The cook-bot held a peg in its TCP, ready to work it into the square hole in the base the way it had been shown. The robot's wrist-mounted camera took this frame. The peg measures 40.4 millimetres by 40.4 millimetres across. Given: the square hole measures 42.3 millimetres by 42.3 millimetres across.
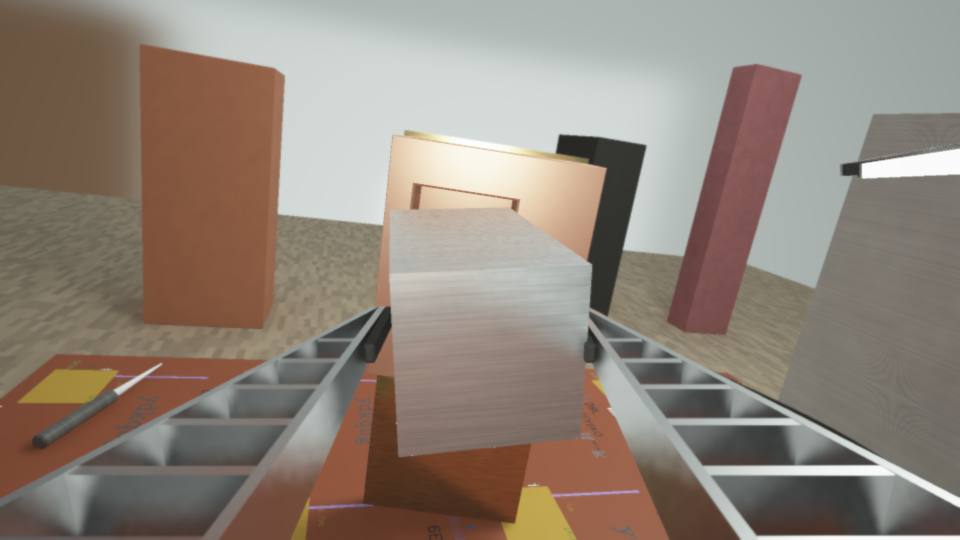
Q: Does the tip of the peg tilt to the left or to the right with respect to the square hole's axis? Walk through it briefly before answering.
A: Tip at (451, 266)
50 mm back along its center line: (473, 318)
If it were straight, that would be at (440, 313)
The difference has a component of 33.1 px to the right
At about 3.94 px/mm, that's 33.1 / 3.94 = 8.4 mm
Its rear end leans asin(8.4 / 50) = 10° that way, so its tip points to the left
So: Left
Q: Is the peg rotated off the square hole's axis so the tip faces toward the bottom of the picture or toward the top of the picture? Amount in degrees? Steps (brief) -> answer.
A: Tip at (451, 266)
50 mm back along its center line: (473, 318)
If it were straight, that would be at (440, 313)
The difference has a component of 5.5 px toward the bottom of the picture
At about 3.73 px/mm, that's 5.5 / 3.73 = 1.5 mm
Its rear end leans asin(1.5 / 50) = 2° that way, so its tip points toward the top of the picture
So: Up, 2°
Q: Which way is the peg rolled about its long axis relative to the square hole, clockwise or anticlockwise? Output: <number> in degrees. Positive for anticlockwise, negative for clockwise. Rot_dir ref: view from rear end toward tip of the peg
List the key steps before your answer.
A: Across its tip, its midline runs from (392, 268) to (507, 263)
Matched to the square hole, that would run from (393, 259) to (507, 271)
So it's rolled about 9° anticlockwise
So: +9
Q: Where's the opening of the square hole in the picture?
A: (459, 243)
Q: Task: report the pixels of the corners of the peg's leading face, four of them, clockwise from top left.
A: (390, 210), (508, 207), (506, 316), (395, 323)
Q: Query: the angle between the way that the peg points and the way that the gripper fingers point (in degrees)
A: 10°
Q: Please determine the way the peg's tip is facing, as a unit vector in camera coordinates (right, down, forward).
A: [-0.17, -0.27, 0.95]
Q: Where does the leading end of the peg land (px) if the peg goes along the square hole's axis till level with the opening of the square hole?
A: (456, 245)
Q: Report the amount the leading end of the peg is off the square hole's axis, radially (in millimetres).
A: 1.4 mm
